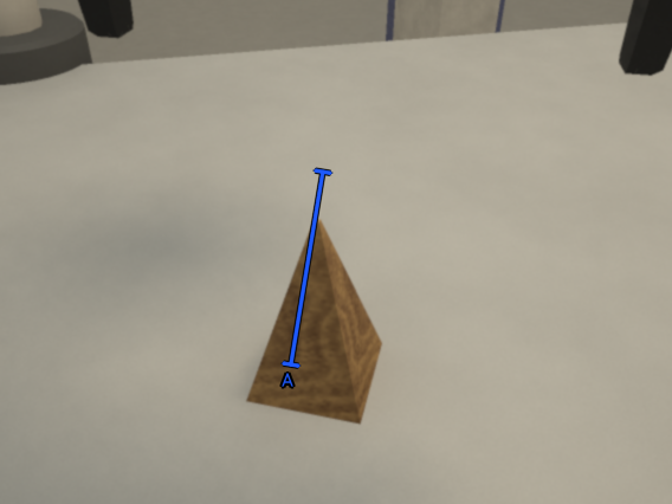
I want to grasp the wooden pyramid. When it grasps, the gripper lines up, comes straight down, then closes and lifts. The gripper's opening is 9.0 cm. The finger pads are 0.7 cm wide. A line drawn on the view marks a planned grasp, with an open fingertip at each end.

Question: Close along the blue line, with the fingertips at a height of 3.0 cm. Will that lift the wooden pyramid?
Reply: Yes.
